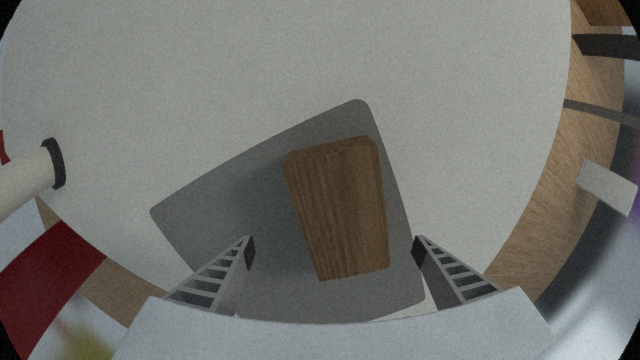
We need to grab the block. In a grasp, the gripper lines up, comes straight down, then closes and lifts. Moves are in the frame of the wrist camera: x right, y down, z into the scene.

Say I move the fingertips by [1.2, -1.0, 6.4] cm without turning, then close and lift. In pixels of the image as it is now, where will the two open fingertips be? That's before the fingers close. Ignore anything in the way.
[289, 211] and [395, 211]

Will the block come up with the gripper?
Yes
